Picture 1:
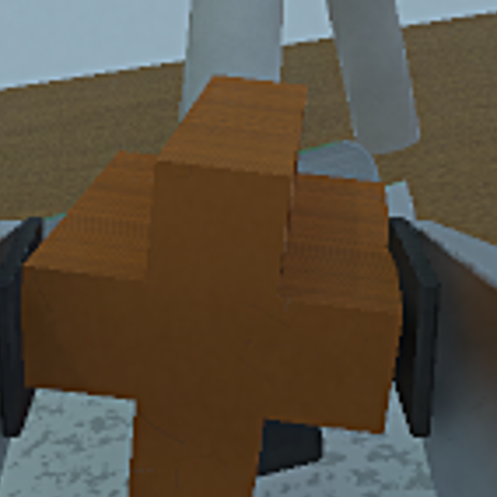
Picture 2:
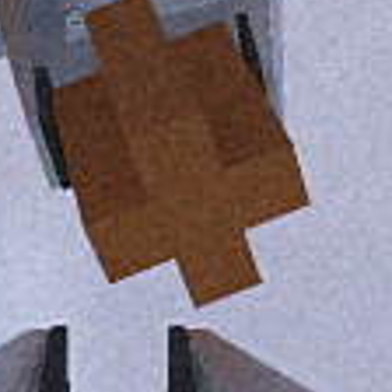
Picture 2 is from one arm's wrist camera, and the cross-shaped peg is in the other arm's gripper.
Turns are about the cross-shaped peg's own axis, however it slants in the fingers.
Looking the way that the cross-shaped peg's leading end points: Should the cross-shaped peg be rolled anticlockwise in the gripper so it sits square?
yes
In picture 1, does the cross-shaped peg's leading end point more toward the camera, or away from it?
away
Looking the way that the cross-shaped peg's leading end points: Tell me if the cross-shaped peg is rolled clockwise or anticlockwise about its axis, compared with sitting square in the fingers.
clockwise
